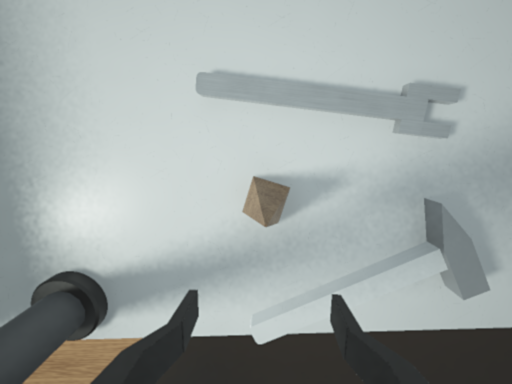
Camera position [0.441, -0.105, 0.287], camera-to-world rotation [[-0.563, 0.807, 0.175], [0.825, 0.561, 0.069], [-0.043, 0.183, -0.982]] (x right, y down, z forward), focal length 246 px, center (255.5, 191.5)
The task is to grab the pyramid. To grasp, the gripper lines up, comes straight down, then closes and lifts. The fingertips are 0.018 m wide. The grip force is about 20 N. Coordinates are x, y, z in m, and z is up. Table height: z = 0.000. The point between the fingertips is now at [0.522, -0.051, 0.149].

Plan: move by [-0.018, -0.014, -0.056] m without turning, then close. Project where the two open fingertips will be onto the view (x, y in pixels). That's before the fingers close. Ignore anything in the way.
[214, 236] and [313, 238]

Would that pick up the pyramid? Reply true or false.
false

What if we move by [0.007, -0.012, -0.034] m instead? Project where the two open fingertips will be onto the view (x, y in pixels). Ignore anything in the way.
[192, 273] and [300, 276]

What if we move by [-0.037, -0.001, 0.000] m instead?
[229, 257] and [368, 261]
